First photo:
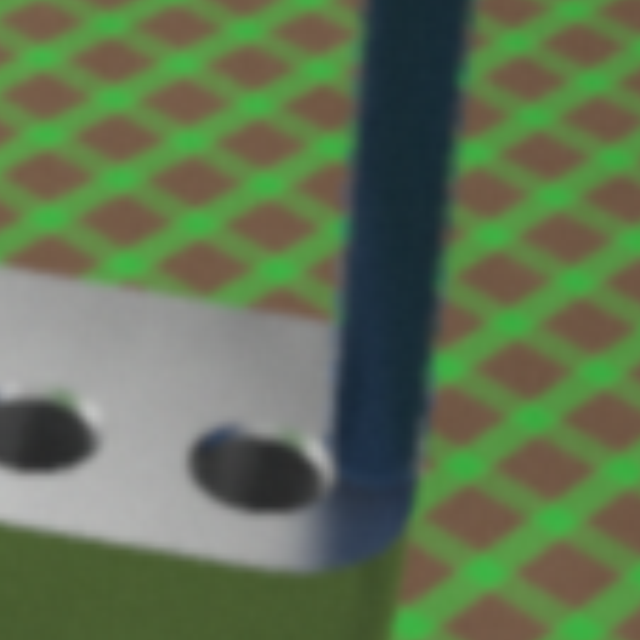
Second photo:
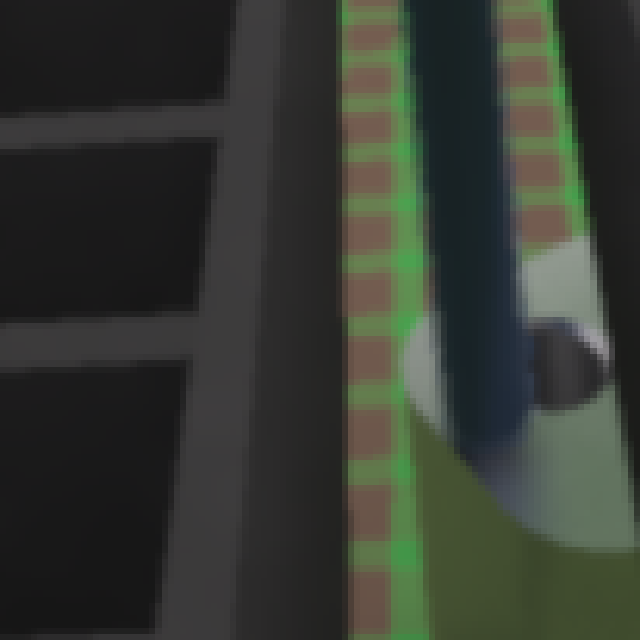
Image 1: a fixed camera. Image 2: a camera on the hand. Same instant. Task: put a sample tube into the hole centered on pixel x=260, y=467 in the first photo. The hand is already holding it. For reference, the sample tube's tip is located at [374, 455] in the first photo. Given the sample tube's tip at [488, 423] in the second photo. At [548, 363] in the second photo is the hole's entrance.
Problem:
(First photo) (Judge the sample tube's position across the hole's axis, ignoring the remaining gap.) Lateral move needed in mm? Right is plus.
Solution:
-9.2 mm
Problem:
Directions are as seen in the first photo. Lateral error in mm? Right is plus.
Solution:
9.2 mm
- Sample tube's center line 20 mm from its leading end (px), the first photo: [392, 269]
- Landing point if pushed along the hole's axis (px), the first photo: [373, 461]
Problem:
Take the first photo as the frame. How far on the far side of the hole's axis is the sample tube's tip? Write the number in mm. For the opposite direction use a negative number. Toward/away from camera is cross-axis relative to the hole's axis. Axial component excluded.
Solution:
3.0
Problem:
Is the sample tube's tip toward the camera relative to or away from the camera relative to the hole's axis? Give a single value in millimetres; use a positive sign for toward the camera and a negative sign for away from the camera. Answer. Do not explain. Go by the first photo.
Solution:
-3.0
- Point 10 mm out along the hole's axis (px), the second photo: [543, 278]
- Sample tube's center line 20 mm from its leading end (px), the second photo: [470, 228]
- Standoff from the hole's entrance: 0.6 mm
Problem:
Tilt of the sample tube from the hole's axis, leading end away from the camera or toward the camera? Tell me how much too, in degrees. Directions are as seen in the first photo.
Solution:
6 degrees away
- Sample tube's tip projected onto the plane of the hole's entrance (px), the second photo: [489, 428]
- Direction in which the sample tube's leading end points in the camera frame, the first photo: [-0.01, 0.67, 0.74]
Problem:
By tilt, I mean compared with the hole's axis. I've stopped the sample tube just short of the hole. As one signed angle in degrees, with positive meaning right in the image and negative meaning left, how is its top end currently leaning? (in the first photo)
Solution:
-3°
